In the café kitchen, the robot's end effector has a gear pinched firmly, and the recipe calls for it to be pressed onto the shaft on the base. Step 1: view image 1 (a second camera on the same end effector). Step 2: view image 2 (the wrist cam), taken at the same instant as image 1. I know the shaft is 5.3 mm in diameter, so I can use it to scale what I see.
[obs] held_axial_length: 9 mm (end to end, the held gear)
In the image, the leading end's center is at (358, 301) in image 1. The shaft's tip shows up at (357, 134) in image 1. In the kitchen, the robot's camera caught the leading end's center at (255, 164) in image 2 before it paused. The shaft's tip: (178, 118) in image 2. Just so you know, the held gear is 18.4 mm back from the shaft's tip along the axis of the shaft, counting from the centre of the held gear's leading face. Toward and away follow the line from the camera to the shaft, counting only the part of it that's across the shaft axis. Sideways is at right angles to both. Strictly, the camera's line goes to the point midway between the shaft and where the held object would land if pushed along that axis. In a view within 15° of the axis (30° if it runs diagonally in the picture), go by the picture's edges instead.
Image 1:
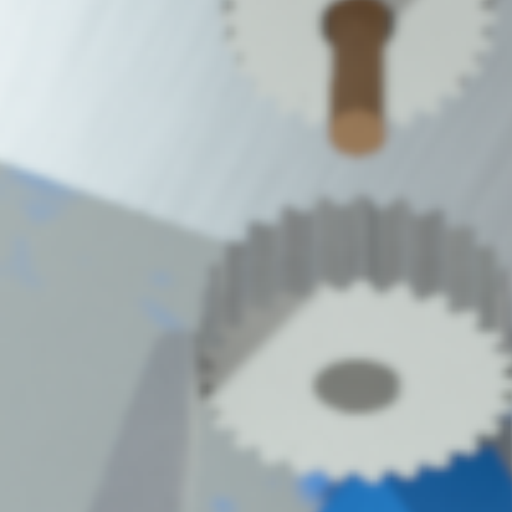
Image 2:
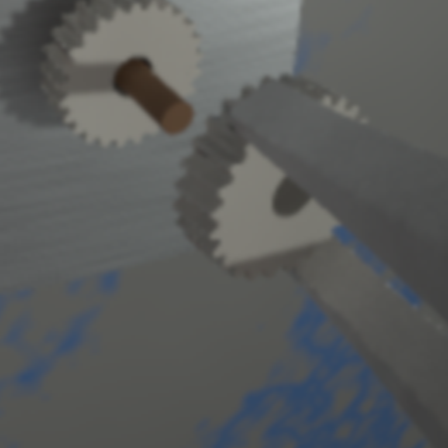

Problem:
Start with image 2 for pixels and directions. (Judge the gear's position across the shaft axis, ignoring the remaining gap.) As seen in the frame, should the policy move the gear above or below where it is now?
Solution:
Below

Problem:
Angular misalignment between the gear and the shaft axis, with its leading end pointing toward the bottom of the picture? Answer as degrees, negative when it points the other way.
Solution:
5

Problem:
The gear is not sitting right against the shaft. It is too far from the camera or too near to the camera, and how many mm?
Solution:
Too far from the camera, by 0.7 mm.
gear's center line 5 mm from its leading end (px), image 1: (358, 348)
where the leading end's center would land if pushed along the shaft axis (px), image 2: (192, 108)
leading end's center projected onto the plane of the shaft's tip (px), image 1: (358, 157)
